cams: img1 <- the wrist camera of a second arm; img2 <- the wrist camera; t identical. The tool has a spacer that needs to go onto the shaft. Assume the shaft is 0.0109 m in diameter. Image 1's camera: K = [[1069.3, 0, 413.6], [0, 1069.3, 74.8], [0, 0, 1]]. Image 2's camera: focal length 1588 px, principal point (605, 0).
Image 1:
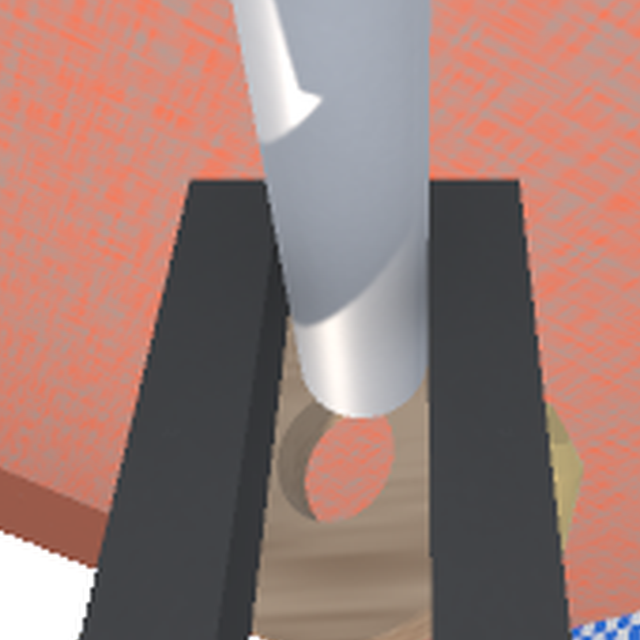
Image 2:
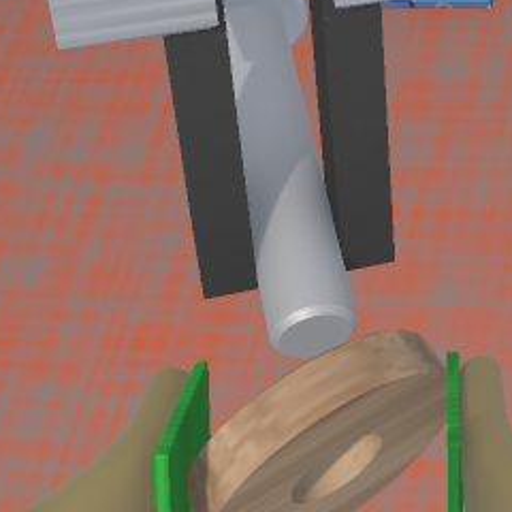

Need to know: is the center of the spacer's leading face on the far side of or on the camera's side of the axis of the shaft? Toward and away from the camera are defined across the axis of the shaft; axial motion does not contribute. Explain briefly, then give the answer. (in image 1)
Image 1: leading end at (334, 455), shaft at (364, 361)
Image 2: leading end at (308, 424), shaft at (315, 336)
Let g be the gap along the axis, d the offset away from image 1's camera, and s the offset to the right in image 1
s ≈ -3.7 mm
In image 1 it looks 8.2 mm out along the axis: 0.44 g - 0.9 d - 0.04 s = 8.2
In image 2 it looks 9.5 mm out along the axis: 0.85 g + 0.52 d + 0.13 s = 9.5
Solving: g = 13.3 mm, d = -2.5 mm
=> Camera's side
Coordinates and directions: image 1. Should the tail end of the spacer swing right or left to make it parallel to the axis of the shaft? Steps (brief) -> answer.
Leading end at (334, 455)
10 mm back along its center line: (373, 482)
If it were straight, that would be at (340, 494)
The difference has a component of 34.2 px right
At about 9.96 px/mm, that's 34.2 / 9.96 = 3.4 mm
Its tail end leans asin(3.4 / 10) = 20° that way, so its leading end points left
=> Left
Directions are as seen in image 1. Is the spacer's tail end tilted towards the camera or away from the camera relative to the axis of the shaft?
Away
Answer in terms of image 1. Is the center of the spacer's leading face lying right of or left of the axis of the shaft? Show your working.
Leading end at (334, 455), shaft at (364, 361)
Gap along the axis ≈ 13.2 mm
Pushed straight on, it lands at (325, 394)
Its miss has a component of 43.0 px left
Scale that way ≈ 11.76 px/mm
Offset = 43.0 / 11.76 = 3.7 mm
=> Left
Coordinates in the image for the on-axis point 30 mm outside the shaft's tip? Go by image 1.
(375, 489)
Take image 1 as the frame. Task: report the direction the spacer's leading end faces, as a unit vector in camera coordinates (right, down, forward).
[-0.34, -0.55, -0.77]
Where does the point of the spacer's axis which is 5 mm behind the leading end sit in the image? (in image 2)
(330, 458)
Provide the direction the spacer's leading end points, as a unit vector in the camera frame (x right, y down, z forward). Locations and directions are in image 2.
[-0.59, -0.67, 0.44]
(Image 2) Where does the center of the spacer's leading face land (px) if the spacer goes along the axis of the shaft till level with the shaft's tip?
(288, 329)
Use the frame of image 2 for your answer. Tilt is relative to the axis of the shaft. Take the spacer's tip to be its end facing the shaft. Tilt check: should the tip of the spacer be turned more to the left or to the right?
right
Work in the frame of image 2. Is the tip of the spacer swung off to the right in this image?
No.
